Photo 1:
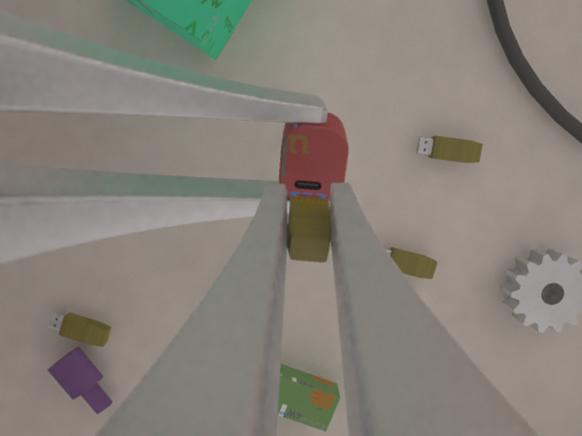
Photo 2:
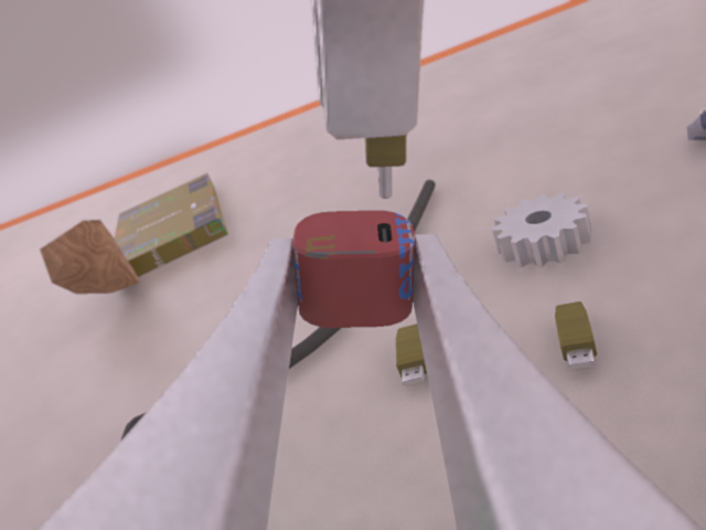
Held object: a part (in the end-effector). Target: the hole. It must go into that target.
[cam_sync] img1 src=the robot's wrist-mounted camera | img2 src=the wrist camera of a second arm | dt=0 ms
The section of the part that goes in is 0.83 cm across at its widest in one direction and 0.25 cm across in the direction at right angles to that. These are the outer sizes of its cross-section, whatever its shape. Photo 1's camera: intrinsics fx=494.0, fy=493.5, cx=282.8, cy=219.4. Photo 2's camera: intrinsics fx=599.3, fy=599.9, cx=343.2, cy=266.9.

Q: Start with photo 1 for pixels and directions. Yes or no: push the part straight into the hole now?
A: Yes. It's lined up and straight, so slide it straight in.
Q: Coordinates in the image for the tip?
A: (308, 198)
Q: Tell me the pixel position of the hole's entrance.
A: (307, 185)
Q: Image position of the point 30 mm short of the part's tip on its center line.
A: (309, 249)
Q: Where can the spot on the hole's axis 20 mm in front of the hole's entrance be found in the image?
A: (308, 214)
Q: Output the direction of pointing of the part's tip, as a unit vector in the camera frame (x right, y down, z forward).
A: [0.04, -0.46, 0.89]
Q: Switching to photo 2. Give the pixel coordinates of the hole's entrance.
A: (384, 232)
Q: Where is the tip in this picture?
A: (385, 190)
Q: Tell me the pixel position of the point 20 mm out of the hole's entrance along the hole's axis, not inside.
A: (384, 138)
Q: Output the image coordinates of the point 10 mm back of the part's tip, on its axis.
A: (384, 142)
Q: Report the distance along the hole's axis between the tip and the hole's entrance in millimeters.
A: 9.3 mm
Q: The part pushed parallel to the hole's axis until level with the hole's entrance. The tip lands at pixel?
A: (385, 232)
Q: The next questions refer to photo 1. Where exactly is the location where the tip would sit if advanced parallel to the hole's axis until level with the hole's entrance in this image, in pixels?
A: (308, 185)
